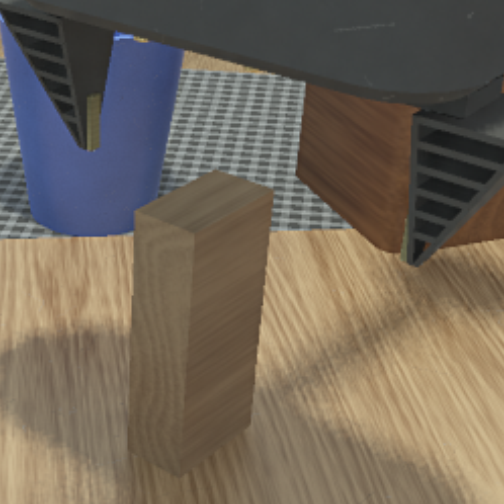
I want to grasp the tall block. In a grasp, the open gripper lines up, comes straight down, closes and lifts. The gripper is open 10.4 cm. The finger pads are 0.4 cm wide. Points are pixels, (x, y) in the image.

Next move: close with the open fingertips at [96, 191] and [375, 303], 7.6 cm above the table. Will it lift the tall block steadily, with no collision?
Yes.
